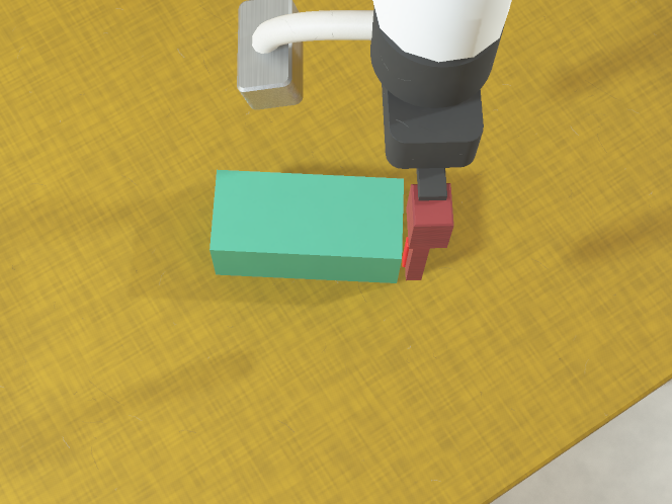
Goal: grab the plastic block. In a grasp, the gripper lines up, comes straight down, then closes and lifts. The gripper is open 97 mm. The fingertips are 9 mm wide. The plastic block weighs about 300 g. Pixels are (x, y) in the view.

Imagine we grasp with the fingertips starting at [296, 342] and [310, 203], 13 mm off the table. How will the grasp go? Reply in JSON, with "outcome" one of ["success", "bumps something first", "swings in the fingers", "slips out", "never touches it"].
{"outcome": "bumps something first"}
